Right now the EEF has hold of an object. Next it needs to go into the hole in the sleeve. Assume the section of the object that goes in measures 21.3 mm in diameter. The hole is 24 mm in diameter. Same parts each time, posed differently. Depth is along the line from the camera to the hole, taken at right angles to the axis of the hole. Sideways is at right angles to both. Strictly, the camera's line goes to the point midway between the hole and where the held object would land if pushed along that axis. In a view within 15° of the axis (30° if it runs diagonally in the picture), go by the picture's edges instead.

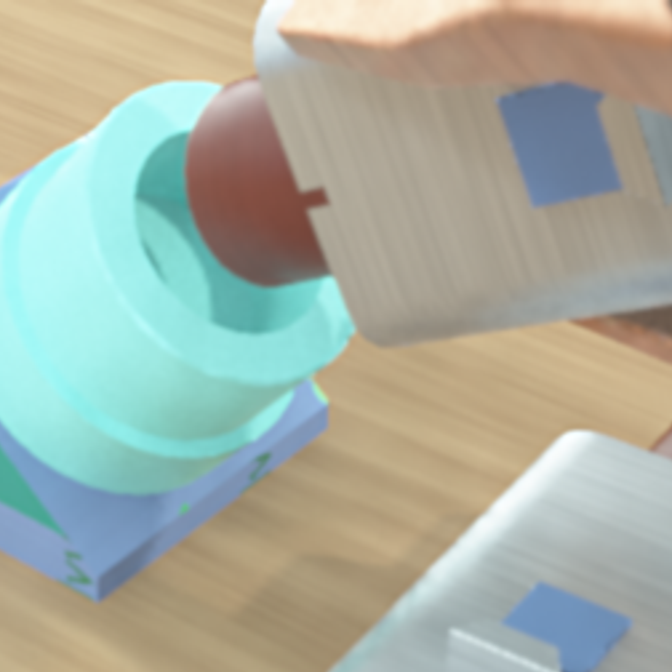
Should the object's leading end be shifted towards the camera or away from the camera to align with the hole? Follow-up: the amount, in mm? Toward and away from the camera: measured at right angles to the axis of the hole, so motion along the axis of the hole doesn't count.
1 mm away
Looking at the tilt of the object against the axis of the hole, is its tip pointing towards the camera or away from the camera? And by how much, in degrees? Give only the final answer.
1.2° towards

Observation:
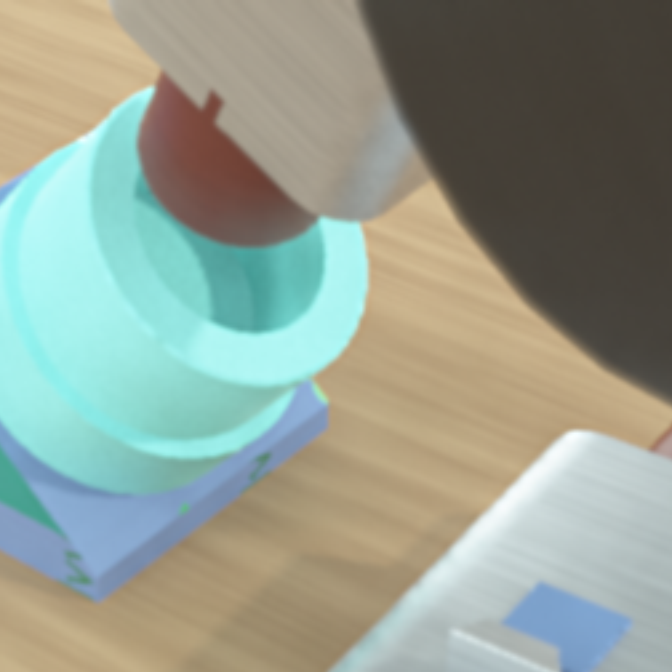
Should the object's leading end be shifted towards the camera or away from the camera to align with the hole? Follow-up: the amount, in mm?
2 mm away
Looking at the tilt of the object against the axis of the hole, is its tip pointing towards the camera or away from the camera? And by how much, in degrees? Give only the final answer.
2.4° away

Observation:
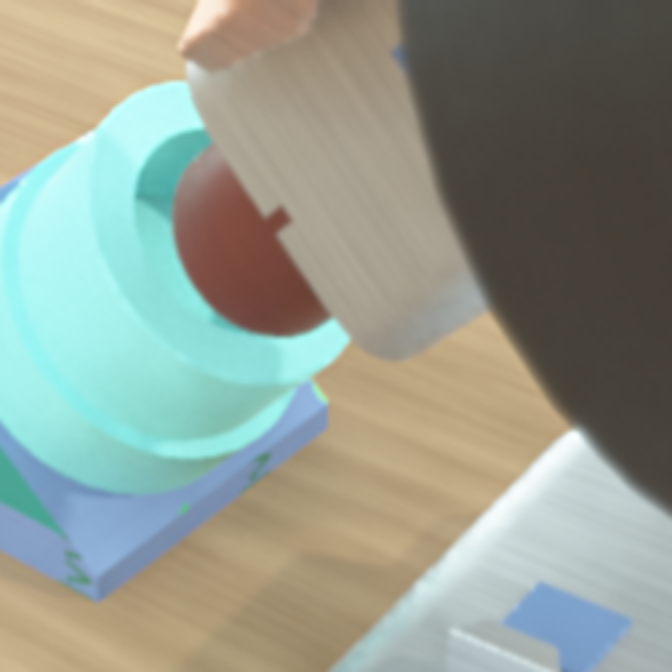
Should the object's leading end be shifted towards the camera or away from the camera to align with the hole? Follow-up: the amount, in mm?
7 mm away
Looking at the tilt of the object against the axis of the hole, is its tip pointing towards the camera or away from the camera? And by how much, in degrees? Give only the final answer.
1.7° away

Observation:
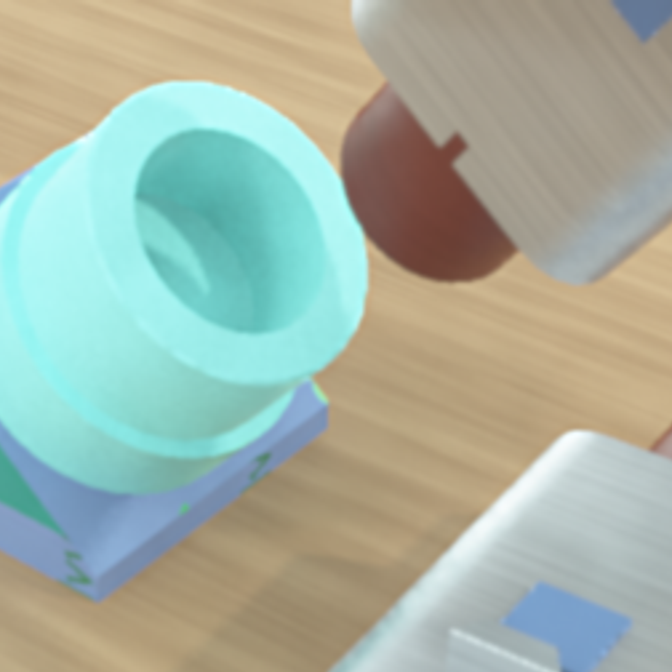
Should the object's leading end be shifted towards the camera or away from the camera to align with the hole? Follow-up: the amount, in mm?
6 mm towards
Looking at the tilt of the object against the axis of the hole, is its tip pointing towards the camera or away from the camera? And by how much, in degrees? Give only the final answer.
0.5° away

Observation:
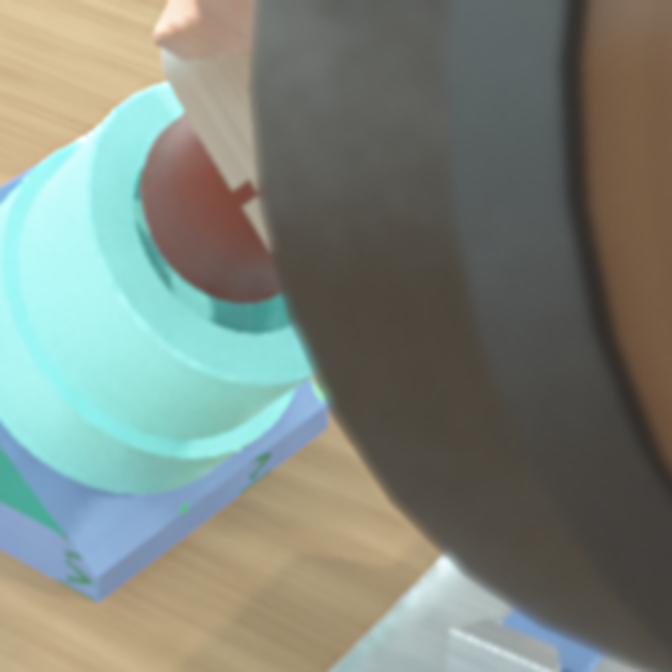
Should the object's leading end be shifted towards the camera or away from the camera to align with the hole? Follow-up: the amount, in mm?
1 mm away
